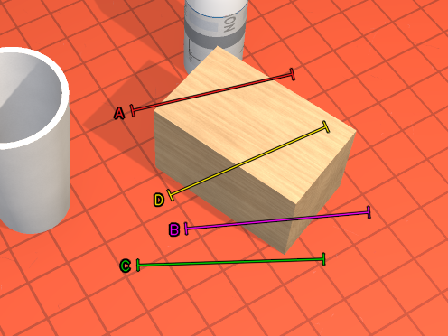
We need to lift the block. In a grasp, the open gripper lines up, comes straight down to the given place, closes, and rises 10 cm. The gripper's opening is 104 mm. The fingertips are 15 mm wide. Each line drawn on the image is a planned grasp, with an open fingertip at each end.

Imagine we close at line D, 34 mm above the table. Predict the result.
It's held firmly, and lifts cleanly.
